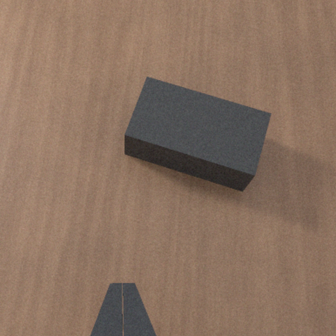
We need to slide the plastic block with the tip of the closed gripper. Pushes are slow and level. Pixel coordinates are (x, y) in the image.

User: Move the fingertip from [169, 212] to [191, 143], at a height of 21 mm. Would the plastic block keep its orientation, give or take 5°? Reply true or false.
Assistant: true
